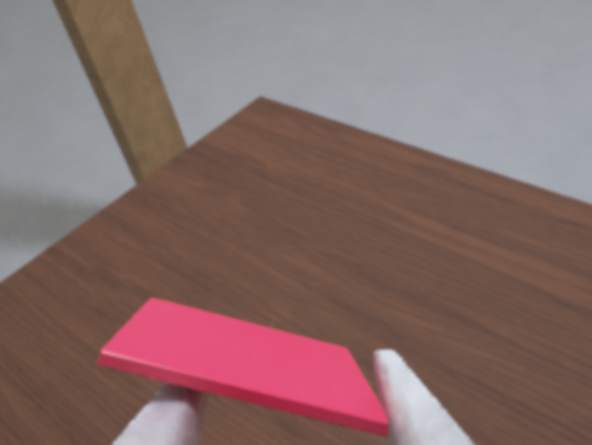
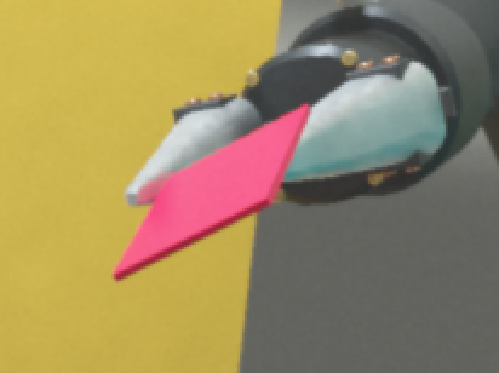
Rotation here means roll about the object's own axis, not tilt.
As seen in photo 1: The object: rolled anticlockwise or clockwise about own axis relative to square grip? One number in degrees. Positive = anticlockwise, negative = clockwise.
-15

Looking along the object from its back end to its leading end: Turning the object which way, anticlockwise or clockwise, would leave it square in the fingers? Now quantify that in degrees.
15 degrees anticlockwise
